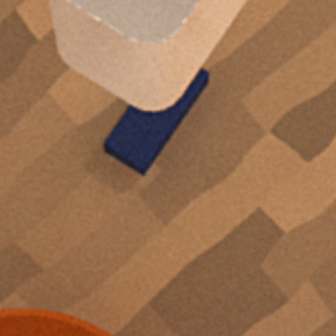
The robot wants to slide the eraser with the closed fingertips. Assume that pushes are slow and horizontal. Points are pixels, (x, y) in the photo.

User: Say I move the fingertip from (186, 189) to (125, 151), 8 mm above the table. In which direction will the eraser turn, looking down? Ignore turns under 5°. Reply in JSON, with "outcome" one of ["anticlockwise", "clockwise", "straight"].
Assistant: {"outcome": "clockwise"}
